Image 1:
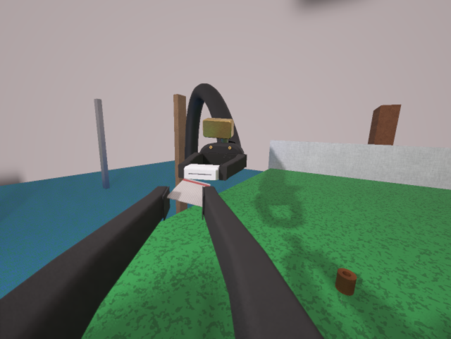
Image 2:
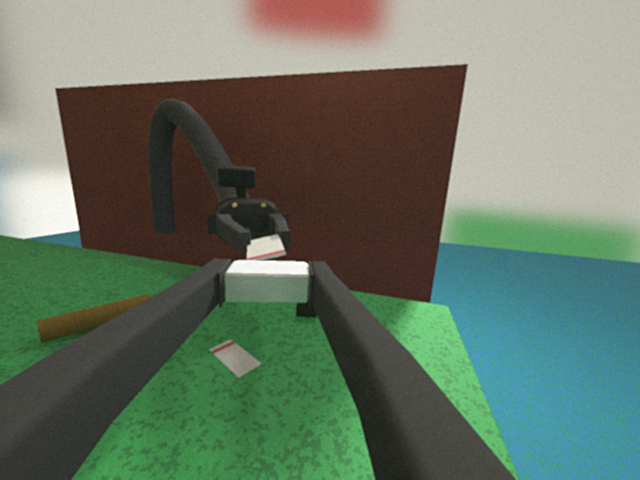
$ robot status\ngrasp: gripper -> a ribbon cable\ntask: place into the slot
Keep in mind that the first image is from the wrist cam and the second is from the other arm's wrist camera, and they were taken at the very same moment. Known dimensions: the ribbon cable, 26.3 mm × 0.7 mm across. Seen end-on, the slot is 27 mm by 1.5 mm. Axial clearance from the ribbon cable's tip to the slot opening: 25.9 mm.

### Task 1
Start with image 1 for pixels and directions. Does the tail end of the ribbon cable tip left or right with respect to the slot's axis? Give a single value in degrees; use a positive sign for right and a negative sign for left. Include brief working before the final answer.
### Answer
Tip at [197, 181]
50 mm back along its center line: [187, 198]
If it were straight, that would be at [176, 198]
The difference has a component of 10.1 px right
At about 1.31 px/mm, that's 10.1 / 1.31 = 7.7 mm
Its tail end leans asin(7.7 / 50) = 9° that way, so its tip points left
So: 9
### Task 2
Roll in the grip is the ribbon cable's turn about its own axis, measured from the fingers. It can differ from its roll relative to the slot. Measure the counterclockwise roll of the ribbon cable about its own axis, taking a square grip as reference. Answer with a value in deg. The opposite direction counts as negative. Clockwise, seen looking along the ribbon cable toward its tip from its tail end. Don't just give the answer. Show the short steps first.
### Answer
Across its tip, its midline runs from [185, 178] to [210, 184]
Square in the fingers, that would run from [184, 180] to [210, 181]
So it's rolled about 13° clockwise
So: -13
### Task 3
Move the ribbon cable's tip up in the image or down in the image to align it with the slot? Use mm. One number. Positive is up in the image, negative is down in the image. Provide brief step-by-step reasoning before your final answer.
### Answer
Tip at [197, 181], slot at [199, 174]
Gap along the axis ≈ 25.9 mm
Pushed straight in, it lands at [204, 175]
Its miss has a component of 1.1 px down in the image
Scale that way ≈ 0.86 px/mm
Offset = 1.1 / 0.86 = 1.3 mm
So: 1.3
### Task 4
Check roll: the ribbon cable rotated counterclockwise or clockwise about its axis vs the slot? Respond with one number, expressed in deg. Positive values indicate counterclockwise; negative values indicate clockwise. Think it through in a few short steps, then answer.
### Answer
Across its tip, its midline runs from [185, 178] to [210, 184]
Matched to the slot, that would run from [184, 181] to [210, 181]
So it's rolled about 14° clockwise
So: -14
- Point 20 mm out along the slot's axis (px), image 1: [194, 178]
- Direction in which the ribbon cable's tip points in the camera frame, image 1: [0.00, -0.18, 0.98]
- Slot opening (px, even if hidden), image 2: [271, 271]
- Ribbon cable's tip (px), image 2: [266, 258]
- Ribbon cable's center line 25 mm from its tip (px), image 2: [264, 248]
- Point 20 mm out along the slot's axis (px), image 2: [274, 260]
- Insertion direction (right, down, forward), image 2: [0.09, 0.24, -0.97]
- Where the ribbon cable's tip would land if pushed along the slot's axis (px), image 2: [261, 272]
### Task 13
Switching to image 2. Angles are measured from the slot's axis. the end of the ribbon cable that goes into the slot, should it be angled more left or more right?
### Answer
left
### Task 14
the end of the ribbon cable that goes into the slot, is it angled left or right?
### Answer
right
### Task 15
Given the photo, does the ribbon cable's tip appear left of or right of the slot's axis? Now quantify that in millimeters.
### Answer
Left, 5.1 mm
